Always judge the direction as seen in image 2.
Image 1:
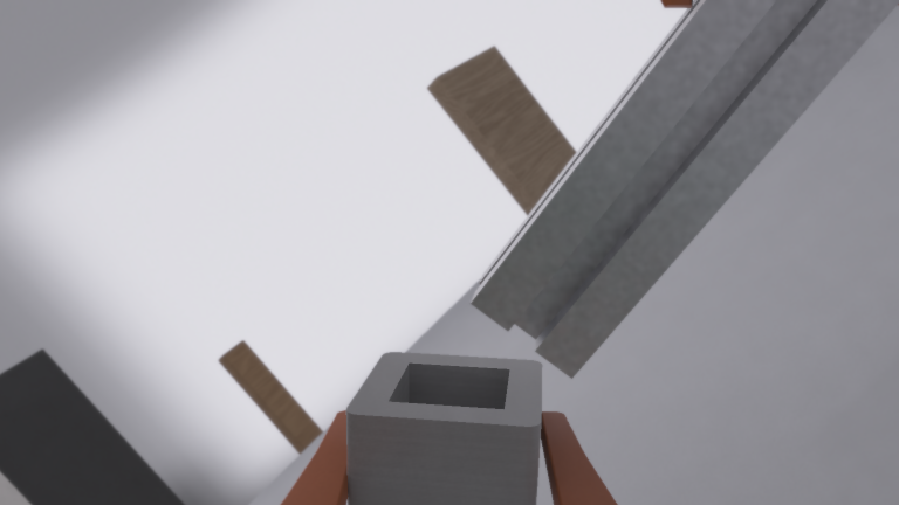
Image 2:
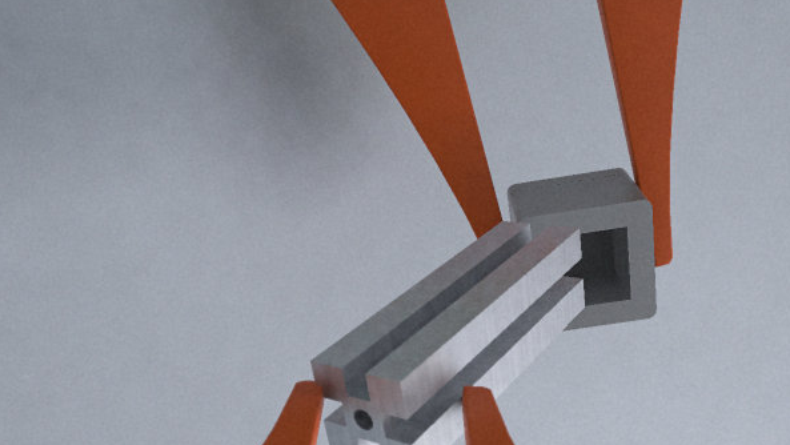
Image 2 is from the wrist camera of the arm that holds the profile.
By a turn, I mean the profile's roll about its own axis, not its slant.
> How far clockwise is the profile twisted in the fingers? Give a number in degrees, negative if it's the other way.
-13

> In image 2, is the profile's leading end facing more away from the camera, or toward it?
away
